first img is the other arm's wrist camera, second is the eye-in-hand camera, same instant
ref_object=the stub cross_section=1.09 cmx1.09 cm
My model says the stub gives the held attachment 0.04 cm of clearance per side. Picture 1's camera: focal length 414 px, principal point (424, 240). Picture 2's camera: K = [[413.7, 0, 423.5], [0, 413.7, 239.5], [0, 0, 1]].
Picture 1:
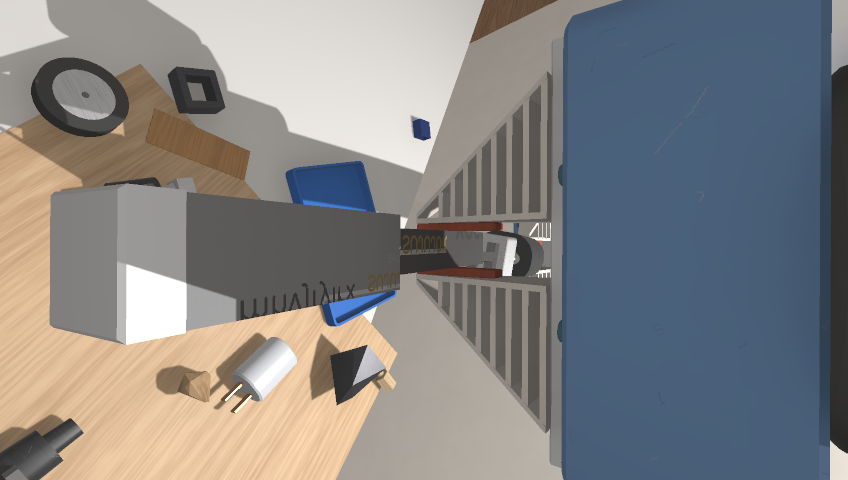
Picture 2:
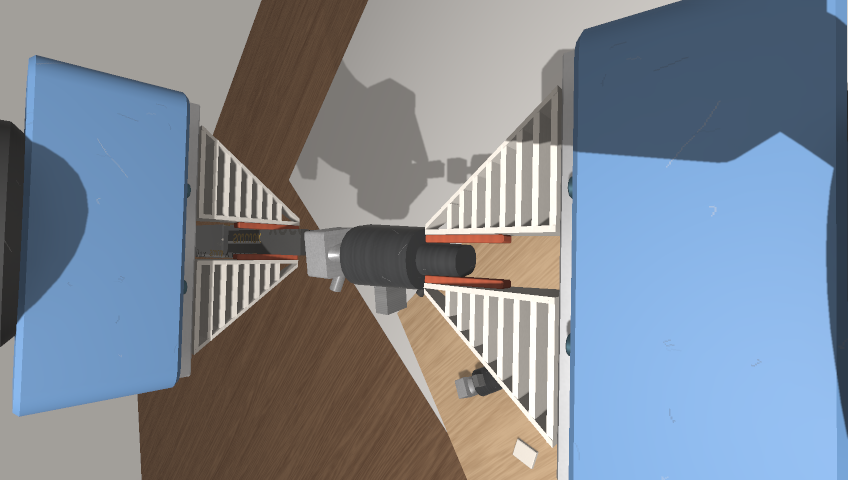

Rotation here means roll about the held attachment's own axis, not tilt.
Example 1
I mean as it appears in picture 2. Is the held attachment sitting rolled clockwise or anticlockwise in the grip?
Anticlockwise
